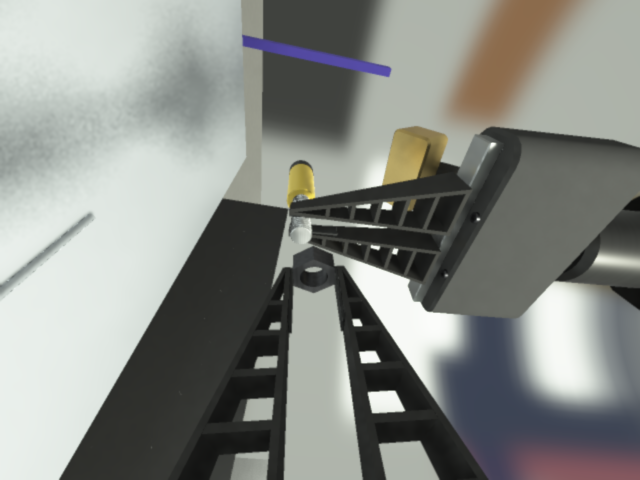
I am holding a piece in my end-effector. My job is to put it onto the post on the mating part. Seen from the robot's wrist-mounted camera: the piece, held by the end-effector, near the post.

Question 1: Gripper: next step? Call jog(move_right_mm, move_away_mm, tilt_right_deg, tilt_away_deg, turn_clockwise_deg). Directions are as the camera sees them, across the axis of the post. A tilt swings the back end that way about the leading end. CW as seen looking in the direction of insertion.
jog(-5.0, -2.7, 0, 0, 0)
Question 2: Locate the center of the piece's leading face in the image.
[313, 262]
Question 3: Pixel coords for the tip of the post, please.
[300, 236]
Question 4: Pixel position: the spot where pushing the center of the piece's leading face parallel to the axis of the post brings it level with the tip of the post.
[311, 240]
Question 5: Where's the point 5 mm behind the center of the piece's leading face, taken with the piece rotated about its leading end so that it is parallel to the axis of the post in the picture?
[313, 271]
